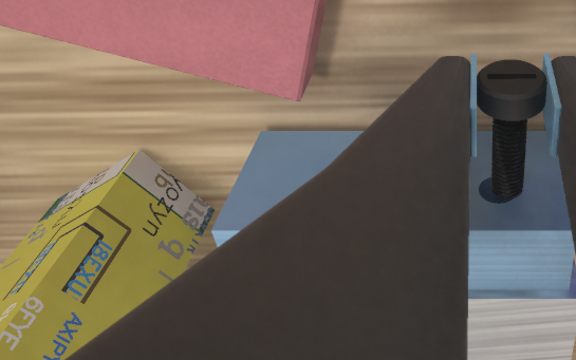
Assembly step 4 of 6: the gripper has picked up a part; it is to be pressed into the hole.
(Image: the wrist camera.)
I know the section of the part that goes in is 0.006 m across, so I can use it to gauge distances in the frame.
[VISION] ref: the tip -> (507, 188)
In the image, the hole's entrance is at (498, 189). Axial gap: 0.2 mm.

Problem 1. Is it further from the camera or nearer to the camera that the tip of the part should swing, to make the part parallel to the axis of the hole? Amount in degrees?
nearer, 1°
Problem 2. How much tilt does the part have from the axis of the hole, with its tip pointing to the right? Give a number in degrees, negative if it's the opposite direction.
0
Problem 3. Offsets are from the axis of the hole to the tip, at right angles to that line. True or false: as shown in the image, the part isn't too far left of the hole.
True
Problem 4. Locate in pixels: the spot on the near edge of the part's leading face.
(506, 199)
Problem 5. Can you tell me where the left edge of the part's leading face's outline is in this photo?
(491, 187)
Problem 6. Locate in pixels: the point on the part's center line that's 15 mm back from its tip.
(509, 125)
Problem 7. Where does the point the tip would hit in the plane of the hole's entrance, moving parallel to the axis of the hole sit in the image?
(507, 189)
